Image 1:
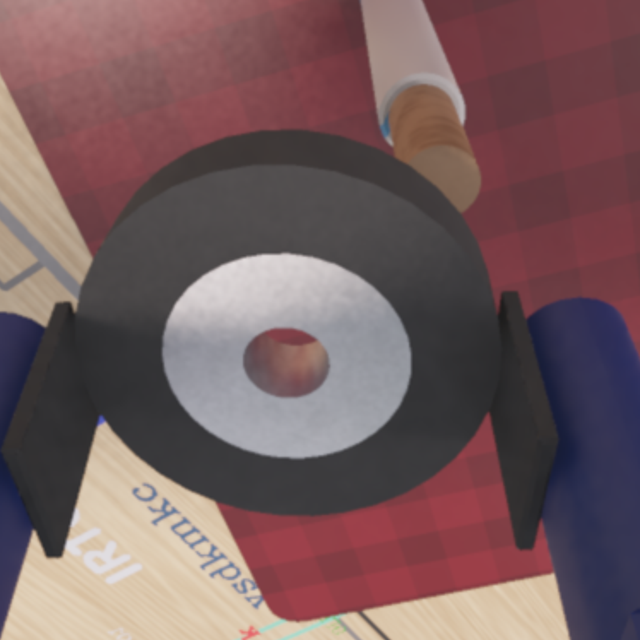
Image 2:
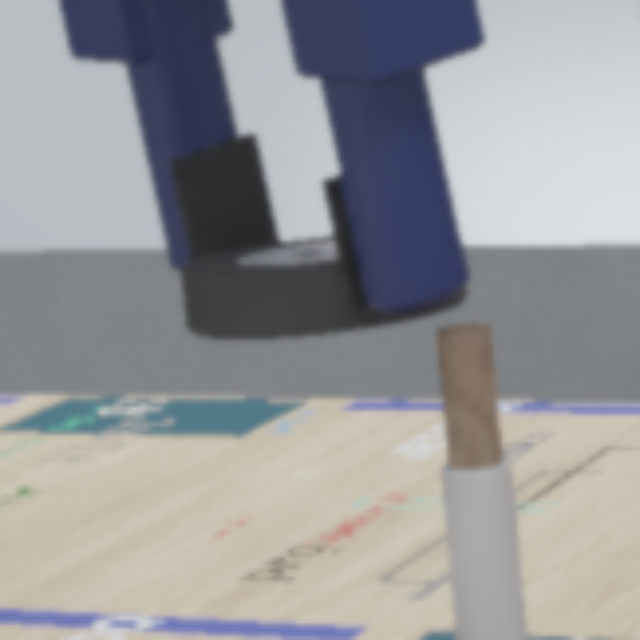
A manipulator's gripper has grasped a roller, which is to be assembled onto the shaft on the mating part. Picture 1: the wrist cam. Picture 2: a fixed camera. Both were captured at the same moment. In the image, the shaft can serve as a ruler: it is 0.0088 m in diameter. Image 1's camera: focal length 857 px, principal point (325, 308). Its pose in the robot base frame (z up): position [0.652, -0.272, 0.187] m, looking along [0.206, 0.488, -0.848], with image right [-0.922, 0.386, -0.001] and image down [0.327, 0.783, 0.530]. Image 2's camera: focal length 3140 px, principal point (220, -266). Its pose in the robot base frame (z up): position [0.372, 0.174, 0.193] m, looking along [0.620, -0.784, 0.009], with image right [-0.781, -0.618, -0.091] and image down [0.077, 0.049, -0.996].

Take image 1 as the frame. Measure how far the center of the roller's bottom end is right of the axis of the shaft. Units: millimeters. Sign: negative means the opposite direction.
-17.6

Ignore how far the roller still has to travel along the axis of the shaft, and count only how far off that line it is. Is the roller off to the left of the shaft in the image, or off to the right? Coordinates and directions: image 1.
It's off to the left.

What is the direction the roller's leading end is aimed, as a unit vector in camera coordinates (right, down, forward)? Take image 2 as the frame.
[0.12, 0.99, -0.05]

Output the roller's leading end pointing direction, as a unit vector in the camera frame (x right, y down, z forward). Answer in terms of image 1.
[0.05, -0.53, 0.85]

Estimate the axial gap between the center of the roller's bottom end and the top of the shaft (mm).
2.8

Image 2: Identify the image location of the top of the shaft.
(463, 328)

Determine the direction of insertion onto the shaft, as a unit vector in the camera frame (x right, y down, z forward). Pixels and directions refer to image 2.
[0.09, 1.00, -0.01]

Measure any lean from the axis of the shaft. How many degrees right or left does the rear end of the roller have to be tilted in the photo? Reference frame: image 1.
3° right.

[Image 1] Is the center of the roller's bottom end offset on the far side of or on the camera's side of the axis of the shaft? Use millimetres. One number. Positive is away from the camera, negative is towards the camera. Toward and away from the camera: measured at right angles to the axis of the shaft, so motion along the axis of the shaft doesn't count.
13.4

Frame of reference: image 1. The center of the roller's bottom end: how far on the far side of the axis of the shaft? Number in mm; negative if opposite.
13.4

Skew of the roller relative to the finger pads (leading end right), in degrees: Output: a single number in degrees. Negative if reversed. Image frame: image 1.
3

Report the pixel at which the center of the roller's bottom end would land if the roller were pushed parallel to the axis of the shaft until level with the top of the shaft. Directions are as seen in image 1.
(295, 300)

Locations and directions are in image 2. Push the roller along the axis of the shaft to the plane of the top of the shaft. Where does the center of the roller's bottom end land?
(329, 332)

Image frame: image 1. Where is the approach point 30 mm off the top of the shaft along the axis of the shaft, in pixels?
(482, 336)

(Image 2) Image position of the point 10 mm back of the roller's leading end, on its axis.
(319, 252)

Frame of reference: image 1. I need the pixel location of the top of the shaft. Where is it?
(440, 183)

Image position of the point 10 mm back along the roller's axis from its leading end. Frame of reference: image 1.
(286, 363)

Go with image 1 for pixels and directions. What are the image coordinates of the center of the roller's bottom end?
(294, 312)

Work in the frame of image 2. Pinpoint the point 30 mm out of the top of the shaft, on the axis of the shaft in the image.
(446, 138)

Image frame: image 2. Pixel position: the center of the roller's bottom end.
(327, 315)
